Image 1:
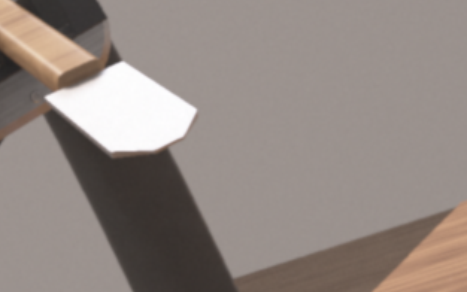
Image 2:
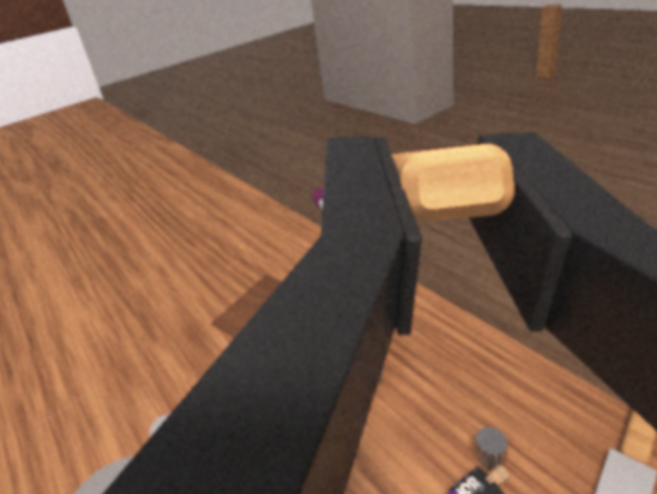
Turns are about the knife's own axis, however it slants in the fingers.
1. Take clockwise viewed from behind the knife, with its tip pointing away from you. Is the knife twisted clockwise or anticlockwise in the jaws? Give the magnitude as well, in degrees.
6 degrees anticlockwise
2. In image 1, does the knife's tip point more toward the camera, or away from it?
toward
